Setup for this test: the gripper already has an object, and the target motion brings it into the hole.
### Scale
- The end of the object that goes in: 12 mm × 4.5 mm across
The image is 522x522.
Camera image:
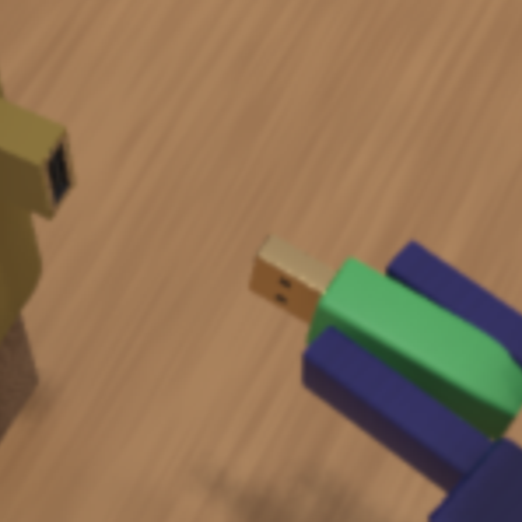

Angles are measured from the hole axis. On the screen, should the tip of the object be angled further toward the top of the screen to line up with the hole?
No
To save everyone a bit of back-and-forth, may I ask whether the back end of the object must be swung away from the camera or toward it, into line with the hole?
Toward
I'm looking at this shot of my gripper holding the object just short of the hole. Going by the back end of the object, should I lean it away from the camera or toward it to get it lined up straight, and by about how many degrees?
Toward the camera, 5°
